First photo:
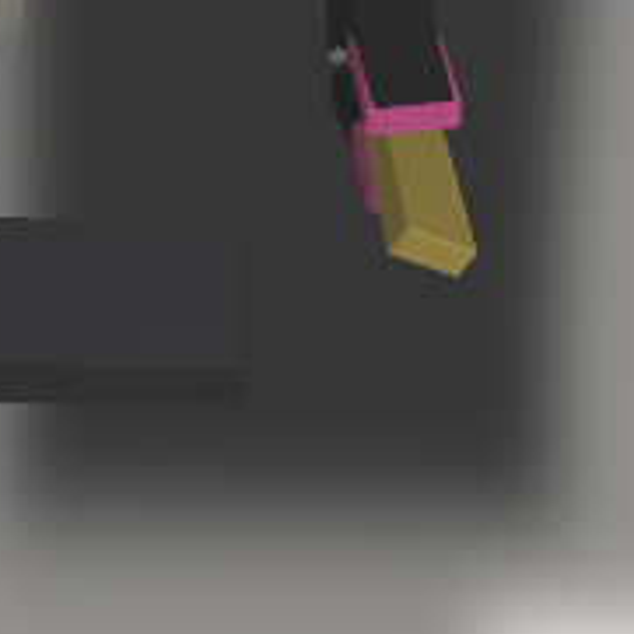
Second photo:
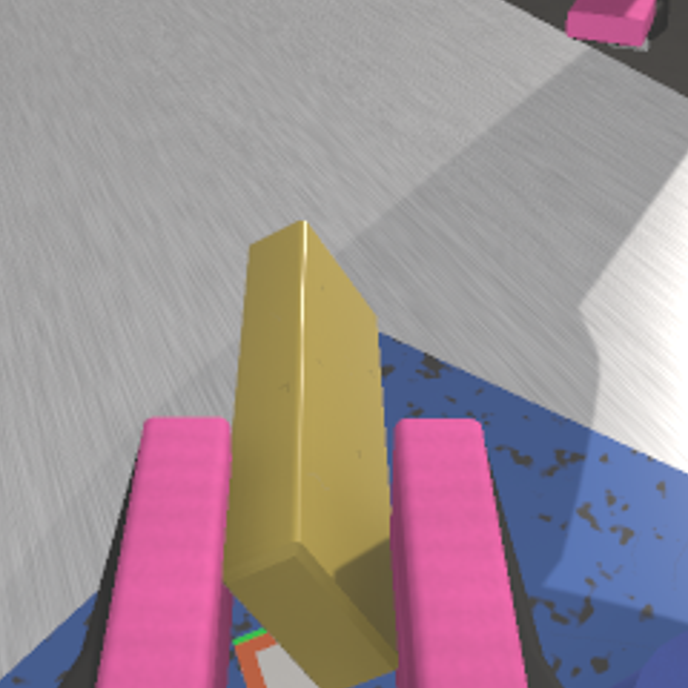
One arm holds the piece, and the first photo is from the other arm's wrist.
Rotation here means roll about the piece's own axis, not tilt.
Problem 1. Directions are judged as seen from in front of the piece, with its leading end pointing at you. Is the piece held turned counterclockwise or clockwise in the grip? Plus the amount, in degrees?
31 degrees clockwise

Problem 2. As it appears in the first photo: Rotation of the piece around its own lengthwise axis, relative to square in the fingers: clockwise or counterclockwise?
clockwise

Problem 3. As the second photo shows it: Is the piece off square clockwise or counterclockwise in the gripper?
counterclockwise

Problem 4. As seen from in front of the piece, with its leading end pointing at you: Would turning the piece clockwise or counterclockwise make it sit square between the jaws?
counterclockwise
